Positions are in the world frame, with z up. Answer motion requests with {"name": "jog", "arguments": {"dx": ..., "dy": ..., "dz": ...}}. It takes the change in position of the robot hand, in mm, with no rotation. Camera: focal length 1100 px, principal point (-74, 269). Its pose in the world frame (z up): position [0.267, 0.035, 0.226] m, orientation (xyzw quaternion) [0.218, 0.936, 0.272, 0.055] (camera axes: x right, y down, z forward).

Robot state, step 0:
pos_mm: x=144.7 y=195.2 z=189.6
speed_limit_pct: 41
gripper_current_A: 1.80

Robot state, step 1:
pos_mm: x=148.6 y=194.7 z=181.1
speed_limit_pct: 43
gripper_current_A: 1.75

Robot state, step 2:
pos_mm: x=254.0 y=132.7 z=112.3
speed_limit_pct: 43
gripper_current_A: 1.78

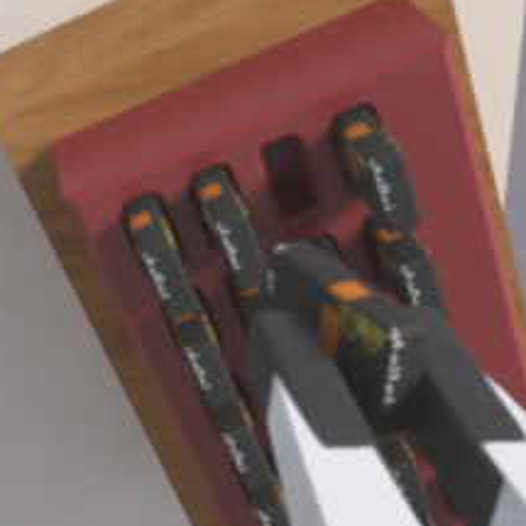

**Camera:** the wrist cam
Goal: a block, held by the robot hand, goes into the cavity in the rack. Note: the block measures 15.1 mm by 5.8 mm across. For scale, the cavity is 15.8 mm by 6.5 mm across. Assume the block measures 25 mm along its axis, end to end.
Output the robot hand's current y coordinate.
132.7 mm
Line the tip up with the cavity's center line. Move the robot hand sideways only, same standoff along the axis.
{"name": "jog", "arguments": {"dx": -11.2, "dy": 13.6, "dz": 0.0}}
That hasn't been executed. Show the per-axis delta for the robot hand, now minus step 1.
x=105.4 y=-62.0 z=-68.8
